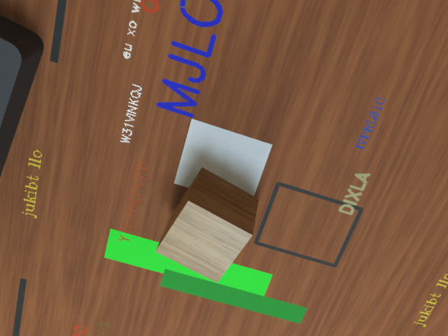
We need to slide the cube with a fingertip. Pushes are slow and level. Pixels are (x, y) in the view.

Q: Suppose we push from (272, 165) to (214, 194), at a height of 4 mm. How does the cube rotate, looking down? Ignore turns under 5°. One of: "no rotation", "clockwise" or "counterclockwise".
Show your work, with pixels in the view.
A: In the view, it goes mostly left.
The center of mass is at (209, 223). Projected to the push's height, it's at (213, 210).
The push's line passes above the center of mass.
Pushing left, above the center of mass, turns it counterclockwise.
Answer: counterclockwise
